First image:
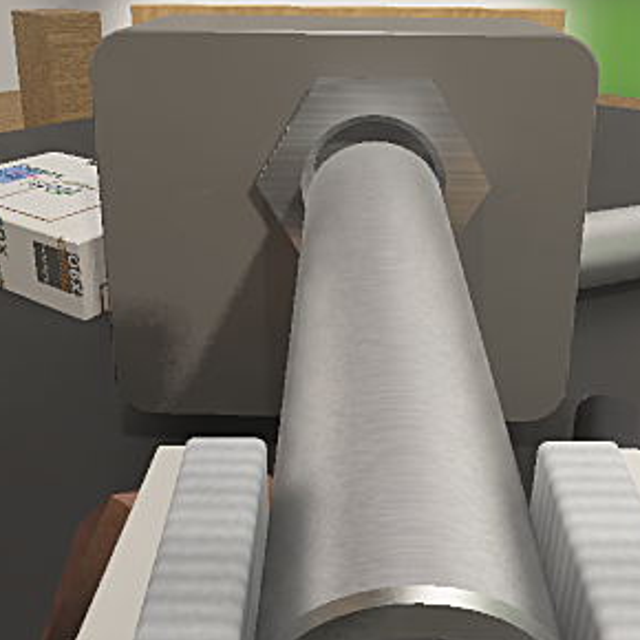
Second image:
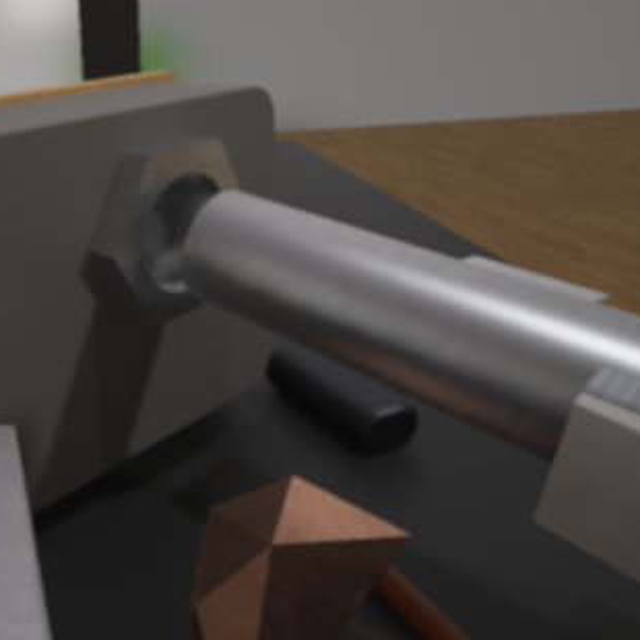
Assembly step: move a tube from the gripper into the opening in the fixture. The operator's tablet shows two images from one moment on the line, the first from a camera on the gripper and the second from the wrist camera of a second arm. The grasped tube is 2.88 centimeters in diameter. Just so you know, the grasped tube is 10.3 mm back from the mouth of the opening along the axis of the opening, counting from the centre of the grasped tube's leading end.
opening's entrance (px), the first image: [373, 185]
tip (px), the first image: [374, 204]
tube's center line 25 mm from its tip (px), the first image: [378, 264]
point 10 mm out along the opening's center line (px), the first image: [374, 199]
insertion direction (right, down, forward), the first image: [0.02, -0.27, 0.96]
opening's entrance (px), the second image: [187, 232]
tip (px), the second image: [218, 244]
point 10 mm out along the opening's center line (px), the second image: [217, 240]
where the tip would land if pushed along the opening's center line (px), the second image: [187, 236]
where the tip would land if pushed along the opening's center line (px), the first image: [373, 190]
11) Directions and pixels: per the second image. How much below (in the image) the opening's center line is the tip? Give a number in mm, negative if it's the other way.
+1.0
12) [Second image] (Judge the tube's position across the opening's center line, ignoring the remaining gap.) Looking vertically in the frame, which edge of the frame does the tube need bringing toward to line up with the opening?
The top edge
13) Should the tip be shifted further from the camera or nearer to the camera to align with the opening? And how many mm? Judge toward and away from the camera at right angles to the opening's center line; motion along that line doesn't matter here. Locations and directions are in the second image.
0.4 mm nearer
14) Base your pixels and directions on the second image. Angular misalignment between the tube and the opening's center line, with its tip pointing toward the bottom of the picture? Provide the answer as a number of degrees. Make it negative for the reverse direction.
-6
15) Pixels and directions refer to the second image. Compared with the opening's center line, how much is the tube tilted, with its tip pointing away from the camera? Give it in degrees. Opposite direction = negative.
-4
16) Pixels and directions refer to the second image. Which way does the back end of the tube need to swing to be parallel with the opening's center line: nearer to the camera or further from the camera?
nearer
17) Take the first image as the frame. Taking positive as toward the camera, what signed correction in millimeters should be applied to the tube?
+1.1 mm
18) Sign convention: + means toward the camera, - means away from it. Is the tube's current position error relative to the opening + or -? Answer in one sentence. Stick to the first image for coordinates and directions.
The error is -.
